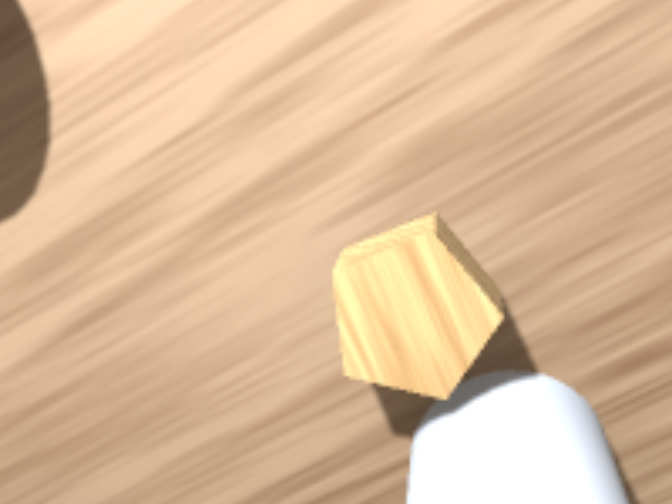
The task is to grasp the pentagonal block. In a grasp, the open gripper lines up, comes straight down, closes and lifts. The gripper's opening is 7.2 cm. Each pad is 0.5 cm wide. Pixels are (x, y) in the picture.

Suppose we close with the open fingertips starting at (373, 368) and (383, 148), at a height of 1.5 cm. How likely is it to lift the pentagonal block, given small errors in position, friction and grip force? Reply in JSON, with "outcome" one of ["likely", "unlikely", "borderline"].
{"outcome": "borderline"}
